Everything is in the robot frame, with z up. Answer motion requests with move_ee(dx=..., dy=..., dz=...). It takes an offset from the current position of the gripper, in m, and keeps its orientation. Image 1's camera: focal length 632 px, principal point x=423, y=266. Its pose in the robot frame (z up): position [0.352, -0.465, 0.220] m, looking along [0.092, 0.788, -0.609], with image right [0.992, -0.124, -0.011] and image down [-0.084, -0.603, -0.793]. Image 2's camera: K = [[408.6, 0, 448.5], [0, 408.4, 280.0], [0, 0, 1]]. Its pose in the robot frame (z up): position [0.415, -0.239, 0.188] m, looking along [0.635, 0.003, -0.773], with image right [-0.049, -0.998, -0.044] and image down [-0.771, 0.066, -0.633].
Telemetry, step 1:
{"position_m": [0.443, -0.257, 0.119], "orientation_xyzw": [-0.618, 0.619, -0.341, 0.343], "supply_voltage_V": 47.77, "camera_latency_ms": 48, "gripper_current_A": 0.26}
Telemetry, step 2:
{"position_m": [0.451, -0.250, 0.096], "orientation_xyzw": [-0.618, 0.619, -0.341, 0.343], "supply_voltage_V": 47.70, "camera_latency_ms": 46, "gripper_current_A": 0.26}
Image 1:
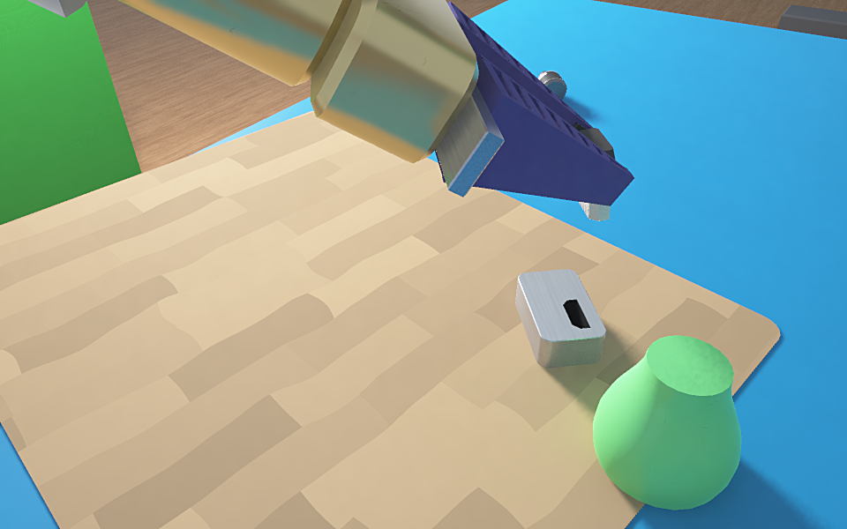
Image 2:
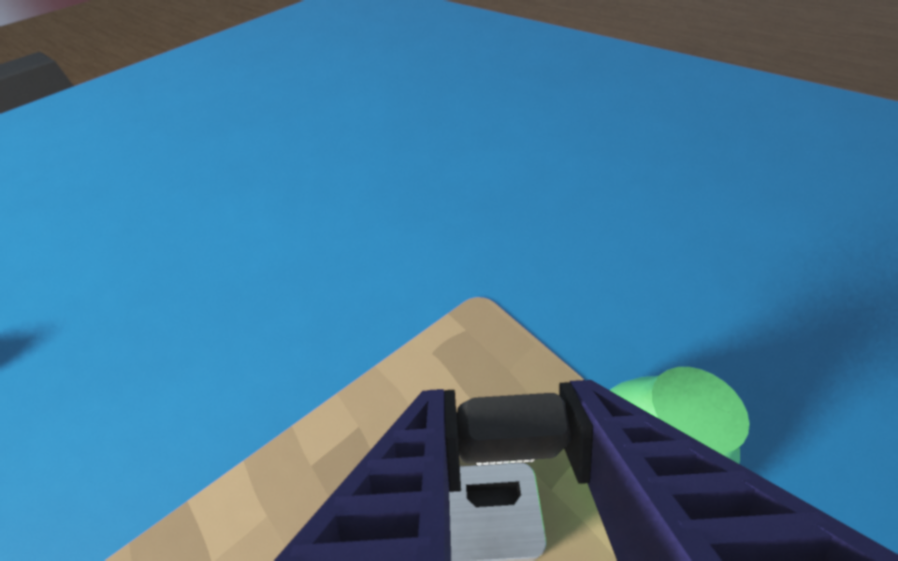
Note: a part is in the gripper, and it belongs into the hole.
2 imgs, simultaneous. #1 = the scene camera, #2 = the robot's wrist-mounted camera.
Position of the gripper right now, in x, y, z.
[0.451, -0.250, 0.096]

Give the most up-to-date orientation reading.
[-0.618, 0.619, -0.341, 0.343]

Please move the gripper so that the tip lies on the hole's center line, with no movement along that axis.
move_ee(dx=0.001, dy=0.000, dz=0.000)

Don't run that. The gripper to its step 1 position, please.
move_ee(dx=-0.008, dy=-0.007, dz=0.023)
